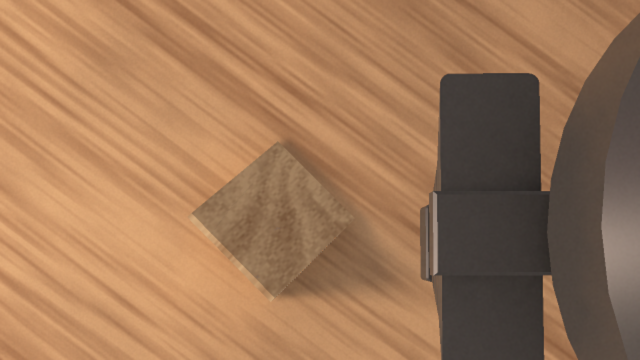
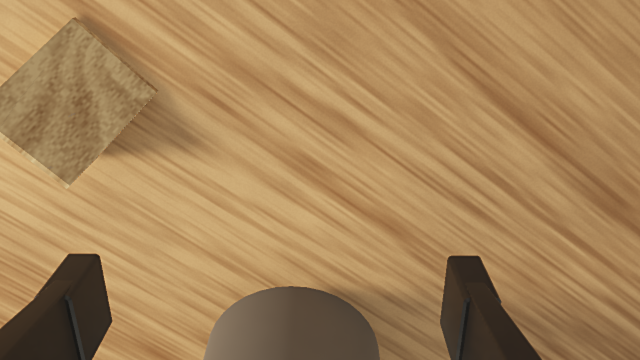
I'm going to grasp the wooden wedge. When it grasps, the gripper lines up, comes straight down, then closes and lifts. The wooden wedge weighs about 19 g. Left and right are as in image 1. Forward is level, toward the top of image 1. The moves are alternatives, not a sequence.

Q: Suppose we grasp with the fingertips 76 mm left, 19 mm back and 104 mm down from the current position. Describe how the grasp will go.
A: It slips out as the fingers close.

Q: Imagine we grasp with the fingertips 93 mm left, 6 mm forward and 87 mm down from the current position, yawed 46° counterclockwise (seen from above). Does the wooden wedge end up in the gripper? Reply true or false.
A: false

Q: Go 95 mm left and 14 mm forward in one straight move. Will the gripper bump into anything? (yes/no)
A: no

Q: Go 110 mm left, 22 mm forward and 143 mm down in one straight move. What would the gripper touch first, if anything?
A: The wooden wedge

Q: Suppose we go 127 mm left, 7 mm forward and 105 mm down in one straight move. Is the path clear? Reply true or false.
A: false
